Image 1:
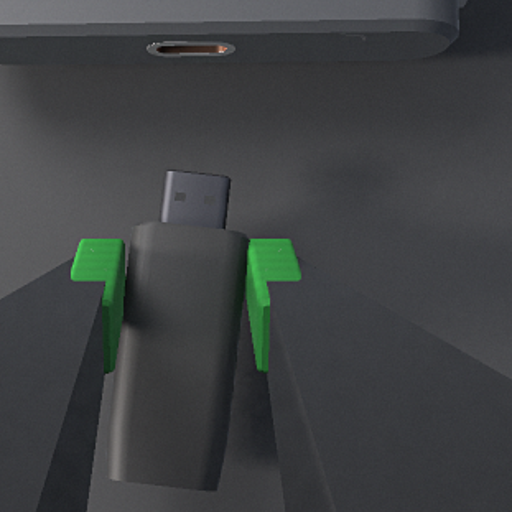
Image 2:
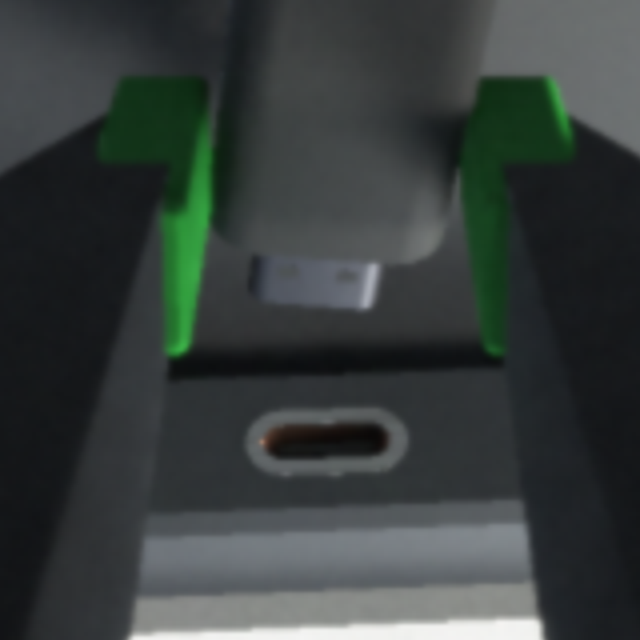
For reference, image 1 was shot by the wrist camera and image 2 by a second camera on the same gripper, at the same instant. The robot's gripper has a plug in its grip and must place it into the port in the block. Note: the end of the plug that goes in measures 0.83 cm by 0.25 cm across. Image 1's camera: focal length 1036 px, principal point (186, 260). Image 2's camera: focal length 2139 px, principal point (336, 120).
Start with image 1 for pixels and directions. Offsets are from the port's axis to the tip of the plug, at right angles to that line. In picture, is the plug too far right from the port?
Yes
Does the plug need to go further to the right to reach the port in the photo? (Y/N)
N
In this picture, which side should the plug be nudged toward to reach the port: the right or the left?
It should be nudged toward the left.
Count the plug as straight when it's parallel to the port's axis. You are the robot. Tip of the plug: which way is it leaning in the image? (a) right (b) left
a
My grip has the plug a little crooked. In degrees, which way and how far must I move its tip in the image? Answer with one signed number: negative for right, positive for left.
7°
